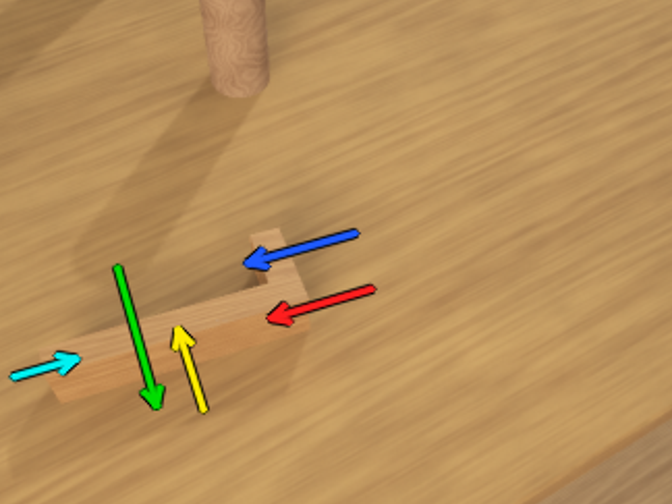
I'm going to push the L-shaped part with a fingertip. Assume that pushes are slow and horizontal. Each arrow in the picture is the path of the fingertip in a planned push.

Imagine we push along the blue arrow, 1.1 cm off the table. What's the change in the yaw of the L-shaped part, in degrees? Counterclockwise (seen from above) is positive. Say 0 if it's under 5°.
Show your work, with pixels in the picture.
The push goes from [355, 233] to [248, 262].
In the picture, it goes mostly left.
The center of mass is at [201, 324]. Projected to the push's height, it's at [202, 328].
The push's line passes above the center of mass.
Pushing left, above the center of mass, turns it counterclockwise.
Answer: 15
